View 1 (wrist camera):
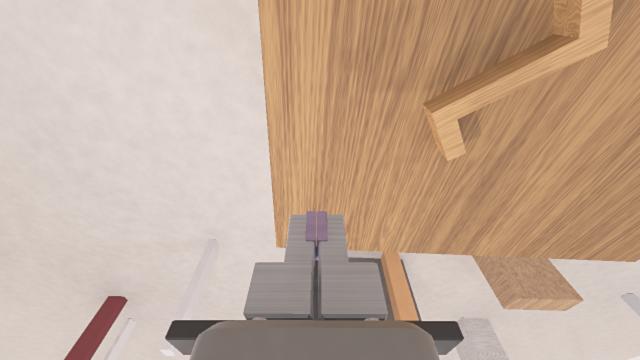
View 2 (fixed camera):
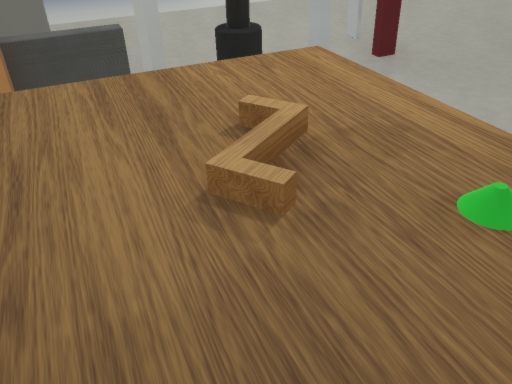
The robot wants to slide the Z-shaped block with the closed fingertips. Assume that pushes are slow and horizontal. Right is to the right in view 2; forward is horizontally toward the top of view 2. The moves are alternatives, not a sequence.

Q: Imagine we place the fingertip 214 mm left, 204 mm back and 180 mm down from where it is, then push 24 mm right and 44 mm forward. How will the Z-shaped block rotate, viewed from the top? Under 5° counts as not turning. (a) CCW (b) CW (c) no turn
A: c

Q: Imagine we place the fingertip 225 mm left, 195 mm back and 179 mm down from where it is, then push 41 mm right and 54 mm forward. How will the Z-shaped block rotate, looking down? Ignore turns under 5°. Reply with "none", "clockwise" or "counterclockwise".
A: none

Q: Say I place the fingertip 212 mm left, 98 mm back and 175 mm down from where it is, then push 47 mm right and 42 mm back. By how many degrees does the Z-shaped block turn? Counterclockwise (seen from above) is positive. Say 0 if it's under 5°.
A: 11

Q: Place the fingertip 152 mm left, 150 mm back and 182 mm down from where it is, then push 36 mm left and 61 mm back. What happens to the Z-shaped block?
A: It slides, and turns clockwise by about 10° (seen from above).

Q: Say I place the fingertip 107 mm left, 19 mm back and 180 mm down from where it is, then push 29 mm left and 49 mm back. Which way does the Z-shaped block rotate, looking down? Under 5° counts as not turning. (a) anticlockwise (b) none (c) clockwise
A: b

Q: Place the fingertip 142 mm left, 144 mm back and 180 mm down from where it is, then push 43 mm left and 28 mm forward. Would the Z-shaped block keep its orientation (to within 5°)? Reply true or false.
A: false

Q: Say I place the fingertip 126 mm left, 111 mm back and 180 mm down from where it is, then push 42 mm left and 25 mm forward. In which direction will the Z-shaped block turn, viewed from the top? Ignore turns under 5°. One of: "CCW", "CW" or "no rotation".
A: CCW

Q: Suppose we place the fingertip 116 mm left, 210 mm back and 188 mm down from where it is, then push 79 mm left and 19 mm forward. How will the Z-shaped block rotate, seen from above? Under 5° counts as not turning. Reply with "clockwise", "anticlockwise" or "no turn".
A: clockwise

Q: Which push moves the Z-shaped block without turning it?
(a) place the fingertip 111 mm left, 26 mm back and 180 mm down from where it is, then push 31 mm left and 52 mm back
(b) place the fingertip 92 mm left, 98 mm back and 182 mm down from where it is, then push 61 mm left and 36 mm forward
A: (a)
